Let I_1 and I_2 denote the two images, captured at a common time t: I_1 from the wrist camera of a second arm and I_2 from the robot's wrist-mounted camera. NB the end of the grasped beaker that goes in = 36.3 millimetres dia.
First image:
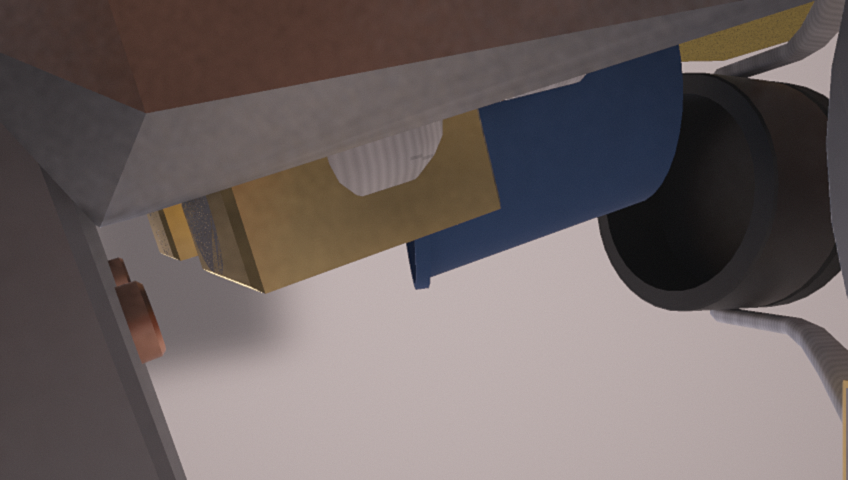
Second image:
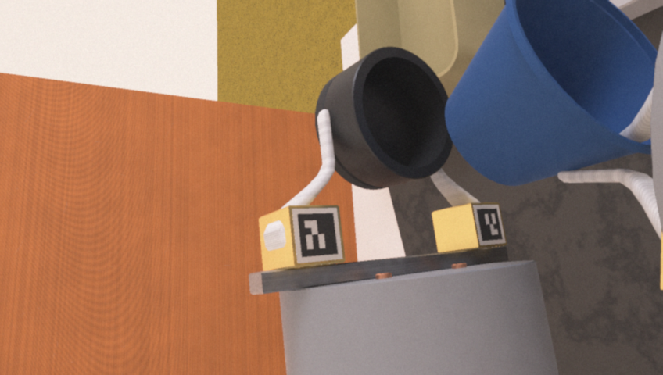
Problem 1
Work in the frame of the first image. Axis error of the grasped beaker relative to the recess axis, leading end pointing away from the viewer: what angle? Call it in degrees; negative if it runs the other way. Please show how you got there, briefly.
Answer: If it were straight, the grasped beaker would be seen about 52° from end-on
It's seen about 66° from end-on
Its rear end leans 66 - 52 = 14° away from the viewer, so its leading end points toward the viewer
So: -14
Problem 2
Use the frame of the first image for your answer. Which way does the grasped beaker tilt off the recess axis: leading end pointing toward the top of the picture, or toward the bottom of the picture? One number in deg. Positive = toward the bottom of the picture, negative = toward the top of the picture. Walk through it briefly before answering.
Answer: Leading end at (624, 93)
20 mm back along its center line: (506, 107)
If it were straight, that would be at (517, 82)
The difference has a component of 22.5 px toward the bottom of the picture
At about 6.49 px/mm, that's 22.5 / 6.49 = 3.5 mm
Its rear end leans asin(3.5 / 20) = 10° that way, so its leading end points toward the top of the picture
So: -10
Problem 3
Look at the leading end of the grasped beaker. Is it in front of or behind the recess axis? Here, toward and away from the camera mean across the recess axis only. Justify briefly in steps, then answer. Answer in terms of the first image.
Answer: The first image: leading end at (624, 93), recess at (668, 193)
The second image: leading end at (492, 134), recess at (407, 111)
Let g be the gap along the axis, d the offset away from the first image's camera, and s the offset downward in the first image
s ≈ -17.2 mm
In the first image it looks 7.7 mm out along the axis: 0.73 g + 0.68 d + 0.06 s = 7.7
In the second image it looks 17.4 mm across the axis (down is positive): -0.83 d - 0.56 s = 17.4
Solving: g = 20.7 mm, d = -9.4 mm
So: in front
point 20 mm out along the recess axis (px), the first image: (582, 190)
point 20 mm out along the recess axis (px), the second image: (453, 91)
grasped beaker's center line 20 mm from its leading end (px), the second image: (542, 96)
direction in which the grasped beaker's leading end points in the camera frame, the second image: [-0.39, 0.43, 0.81]
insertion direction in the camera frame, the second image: [-0.54, 0.17, 0.82]
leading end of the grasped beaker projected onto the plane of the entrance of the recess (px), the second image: (443, 149)
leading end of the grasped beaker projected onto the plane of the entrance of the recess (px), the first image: (720, 103)
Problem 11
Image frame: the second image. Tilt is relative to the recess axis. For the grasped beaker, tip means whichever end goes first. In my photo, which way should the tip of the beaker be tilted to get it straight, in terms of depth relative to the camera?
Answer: Toward the camera
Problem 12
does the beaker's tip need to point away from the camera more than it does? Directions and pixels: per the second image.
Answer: no
